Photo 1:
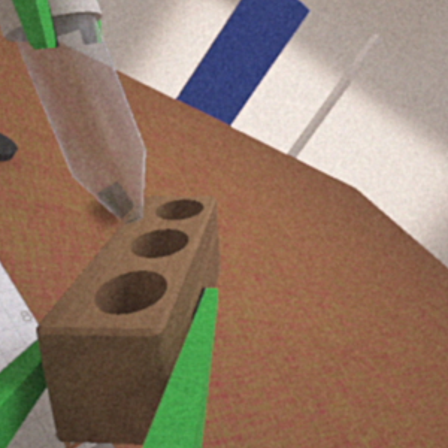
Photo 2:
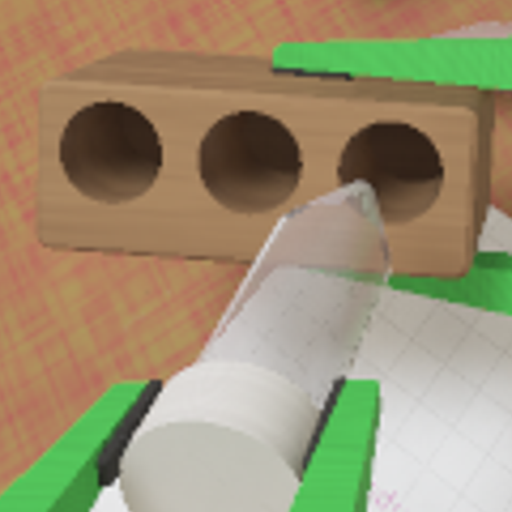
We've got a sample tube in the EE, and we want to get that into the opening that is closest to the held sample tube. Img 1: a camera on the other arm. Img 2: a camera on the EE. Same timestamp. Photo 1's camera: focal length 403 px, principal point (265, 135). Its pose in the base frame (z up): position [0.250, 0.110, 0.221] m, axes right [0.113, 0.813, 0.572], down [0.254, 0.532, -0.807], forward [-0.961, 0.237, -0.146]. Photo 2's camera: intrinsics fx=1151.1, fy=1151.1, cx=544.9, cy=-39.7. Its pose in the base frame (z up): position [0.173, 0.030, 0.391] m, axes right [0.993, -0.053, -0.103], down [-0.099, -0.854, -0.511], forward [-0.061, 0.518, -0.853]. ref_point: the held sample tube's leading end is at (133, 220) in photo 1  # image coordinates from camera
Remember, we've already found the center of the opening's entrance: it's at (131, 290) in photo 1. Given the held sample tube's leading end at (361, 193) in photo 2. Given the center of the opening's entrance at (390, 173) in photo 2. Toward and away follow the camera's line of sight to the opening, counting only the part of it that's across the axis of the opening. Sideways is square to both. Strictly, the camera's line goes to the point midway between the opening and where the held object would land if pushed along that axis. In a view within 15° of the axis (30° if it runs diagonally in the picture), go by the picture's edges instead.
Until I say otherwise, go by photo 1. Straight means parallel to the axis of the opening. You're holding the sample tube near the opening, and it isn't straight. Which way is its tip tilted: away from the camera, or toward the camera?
toward
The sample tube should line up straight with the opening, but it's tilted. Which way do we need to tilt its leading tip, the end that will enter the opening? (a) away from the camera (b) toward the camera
a
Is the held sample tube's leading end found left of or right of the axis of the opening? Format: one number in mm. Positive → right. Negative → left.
+3.6
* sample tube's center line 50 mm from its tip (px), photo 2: (287, 343)
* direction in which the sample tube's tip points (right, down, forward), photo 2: [0.13, -0.37, 0.92]
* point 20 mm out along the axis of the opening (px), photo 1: (126, 243)
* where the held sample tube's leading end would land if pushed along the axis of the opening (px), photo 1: (141, 288)
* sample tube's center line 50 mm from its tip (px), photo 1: (81, 90)
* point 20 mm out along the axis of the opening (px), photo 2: (374, 196)
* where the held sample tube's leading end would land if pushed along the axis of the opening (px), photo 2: (385, 160)
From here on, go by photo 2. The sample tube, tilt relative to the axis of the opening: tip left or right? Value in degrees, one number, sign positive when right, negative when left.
+4
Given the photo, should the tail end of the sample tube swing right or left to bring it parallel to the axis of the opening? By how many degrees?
right, 4 degrees
